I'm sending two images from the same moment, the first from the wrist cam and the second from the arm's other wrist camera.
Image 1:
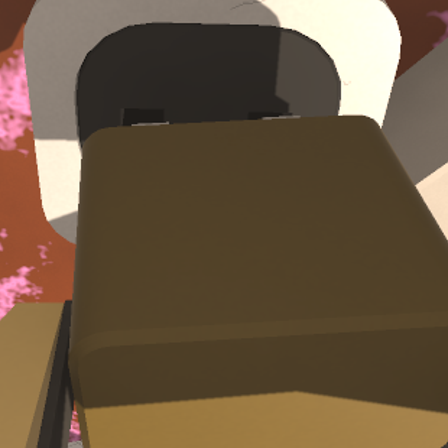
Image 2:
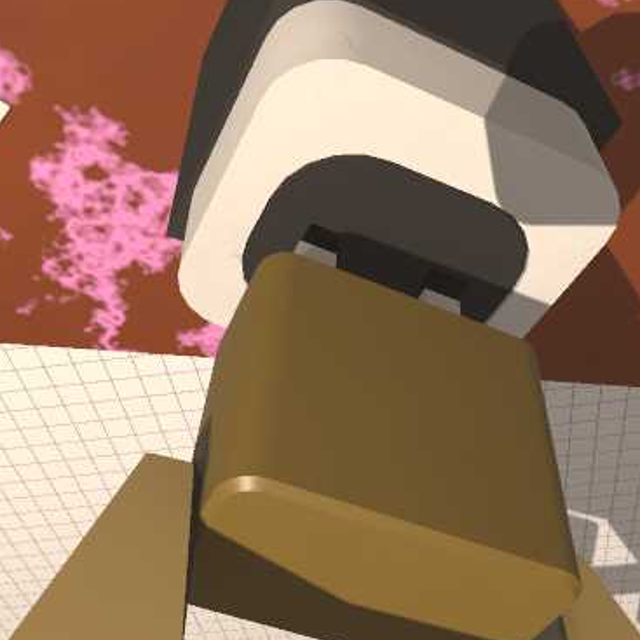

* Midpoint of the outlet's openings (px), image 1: x=205, y=123
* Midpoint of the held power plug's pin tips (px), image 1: x=215, y=128
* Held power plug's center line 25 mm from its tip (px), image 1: x=236, y=222
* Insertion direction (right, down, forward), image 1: [0.03, -0.63, 0.78]
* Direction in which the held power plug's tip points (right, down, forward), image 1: [-0.05, -0.63, 0.77]
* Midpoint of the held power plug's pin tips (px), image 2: x=376, y=278
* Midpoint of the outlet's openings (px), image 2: x=386, y=265
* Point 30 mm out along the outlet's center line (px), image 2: x=401, y=405
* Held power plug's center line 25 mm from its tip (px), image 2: x=374, y=391
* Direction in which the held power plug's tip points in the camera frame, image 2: [0.03, -0.61, 0.79]
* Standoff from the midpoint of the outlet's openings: 3 mm
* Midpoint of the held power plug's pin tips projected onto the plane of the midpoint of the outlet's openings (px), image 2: x=374, y=266
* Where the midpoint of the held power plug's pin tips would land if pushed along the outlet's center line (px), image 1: x=214, y=119
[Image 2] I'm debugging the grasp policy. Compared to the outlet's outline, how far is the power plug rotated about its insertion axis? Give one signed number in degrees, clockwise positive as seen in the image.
-2°
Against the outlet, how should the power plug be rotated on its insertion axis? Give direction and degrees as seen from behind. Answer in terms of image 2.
Clockwise 2°
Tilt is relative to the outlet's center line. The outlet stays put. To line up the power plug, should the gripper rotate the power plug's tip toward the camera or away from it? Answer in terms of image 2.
Rotate the tip 3° toward the camera.
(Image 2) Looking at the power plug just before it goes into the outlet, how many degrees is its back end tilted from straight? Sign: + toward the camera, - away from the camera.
+3°
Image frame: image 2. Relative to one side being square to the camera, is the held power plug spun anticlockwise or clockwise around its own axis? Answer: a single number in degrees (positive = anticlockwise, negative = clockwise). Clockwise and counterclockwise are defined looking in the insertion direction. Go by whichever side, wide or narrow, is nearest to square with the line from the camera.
-25
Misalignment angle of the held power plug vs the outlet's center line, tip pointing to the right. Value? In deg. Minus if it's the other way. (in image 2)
4
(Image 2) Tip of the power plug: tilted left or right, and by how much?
Right by 4°
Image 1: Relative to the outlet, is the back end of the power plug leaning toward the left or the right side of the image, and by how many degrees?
Toward the right side, 5 degrees
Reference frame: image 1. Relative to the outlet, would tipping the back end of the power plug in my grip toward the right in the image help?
No
